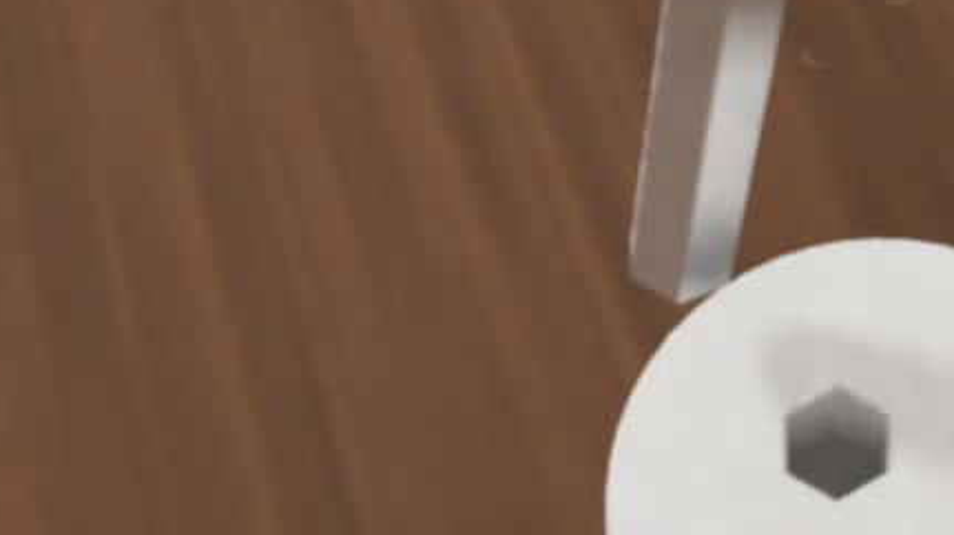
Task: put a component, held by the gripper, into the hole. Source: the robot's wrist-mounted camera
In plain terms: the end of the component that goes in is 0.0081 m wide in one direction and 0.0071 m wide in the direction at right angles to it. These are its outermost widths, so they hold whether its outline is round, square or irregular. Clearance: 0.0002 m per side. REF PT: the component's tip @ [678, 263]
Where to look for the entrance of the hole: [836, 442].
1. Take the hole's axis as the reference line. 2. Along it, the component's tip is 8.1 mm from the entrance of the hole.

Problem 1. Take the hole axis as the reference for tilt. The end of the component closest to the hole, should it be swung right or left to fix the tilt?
It should be swung right.
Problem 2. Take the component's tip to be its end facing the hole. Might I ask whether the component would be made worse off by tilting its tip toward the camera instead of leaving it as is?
Yes
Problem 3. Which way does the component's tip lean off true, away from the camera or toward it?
Toward
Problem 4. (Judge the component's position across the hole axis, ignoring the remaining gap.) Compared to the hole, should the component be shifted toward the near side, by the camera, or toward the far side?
Toward the near side, 11.5 mm.
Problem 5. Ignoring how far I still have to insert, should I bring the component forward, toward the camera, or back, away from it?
I should bring it forward.
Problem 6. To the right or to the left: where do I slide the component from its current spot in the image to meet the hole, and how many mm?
To the right, 10.1 mm
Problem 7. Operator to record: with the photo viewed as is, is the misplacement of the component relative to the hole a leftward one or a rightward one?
Leftward
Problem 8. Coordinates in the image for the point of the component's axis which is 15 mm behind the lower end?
[703, 116]
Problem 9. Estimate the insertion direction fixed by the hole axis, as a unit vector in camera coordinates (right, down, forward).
[0.03, 0.53, 0.85]
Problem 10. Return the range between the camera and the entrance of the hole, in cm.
12.6 cm
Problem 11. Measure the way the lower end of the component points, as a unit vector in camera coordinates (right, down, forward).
[-0.15, 0.73, 0.67]
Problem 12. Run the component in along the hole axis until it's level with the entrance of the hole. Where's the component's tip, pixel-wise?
[686, 309]
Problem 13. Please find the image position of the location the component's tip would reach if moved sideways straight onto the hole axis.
[837, 401]
